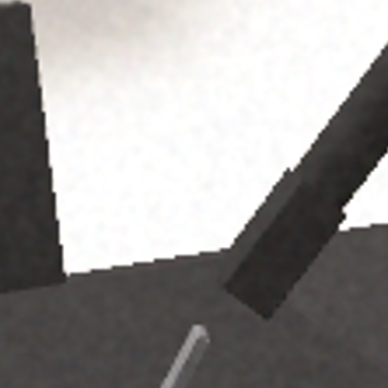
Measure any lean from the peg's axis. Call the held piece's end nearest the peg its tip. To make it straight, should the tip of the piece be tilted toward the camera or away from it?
The tip should be tilted 5° away from the camera.
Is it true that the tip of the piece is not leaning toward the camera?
No
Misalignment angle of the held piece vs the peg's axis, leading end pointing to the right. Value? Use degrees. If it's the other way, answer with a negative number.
-9
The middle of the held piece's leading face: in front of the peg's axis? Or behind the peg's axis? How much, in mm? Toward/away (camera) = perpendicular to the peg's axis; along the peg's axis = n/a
Hard to tell from this view: probably between 1 mm behind and 15 mm behind. A closer look or another angle would help.
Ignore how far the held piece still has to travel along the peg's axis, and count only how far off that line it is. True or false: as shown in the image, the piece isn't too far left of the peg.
True
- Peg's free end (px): [203, 330]
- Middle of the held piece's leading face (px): [238, 295]
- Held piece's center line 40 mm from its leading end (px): [369, 120]
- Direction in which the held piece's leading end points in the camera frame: [-0.60, 0.77, 0.19]
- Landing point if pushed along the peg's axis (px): [220, 330]
